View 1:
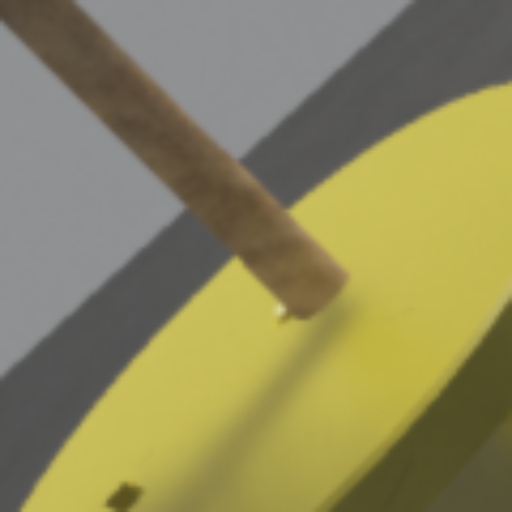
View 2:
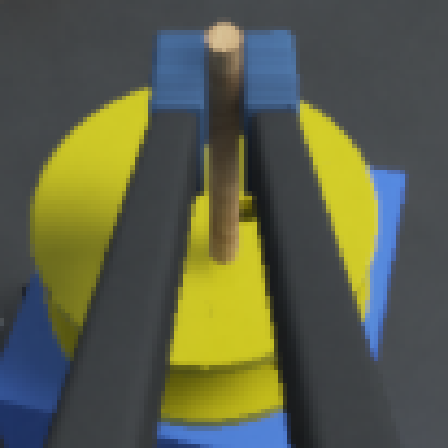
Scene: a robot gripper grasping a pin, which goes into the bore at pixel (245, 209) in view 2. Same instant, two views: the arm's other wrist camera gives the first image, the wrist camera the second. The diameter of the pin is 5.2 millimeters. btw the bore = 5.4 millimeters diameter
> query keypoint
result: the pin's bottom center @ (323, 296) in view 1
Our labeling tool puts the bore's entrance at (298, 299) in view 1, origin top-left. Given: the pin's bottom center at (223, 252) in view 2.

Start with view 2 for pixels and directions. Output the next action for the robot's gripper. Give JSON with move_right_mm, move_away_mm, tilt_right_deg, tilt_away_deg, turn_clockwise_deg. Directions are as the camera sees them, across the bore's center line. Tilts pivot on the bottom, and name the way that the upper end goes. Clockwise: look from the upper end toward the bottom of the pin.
{"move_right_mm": 4.1, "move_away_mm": 10.2, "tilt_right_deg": -1, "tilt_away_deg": 0, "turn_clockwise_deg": 0}
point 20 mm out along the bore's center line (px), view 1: (115, 122)
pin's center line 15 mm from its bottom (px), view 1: (174, 148)
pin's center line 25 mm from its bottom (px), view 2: (223, 173)
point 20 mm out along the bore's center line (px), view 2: (244, 146)
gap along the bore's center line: 1.6 mm
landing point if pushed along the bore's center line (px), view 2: (223, 257)
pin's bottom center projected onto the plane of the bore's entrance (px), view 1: (340, 312)
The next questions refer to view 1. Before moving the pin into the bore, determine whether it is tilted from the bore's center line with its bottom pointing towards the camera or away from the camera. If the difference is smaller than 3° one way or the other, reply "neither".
neither
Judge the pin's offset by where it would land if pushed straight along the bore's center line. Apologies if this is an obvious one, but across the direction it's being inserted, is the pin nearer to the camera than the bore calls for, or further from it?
nearer
